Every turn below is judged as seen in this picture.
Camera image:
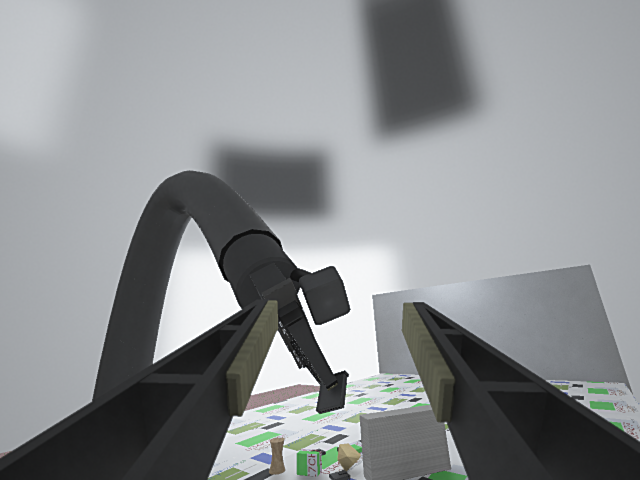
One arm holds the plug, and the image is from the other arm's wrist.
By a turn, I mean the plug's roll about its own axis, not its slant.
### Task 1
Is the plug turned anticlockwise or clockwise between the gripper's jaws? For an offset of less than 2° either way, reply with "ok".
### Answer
anticlockwise
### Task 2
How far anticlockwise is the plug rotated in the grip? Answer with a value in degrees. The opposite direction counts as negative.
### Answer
23
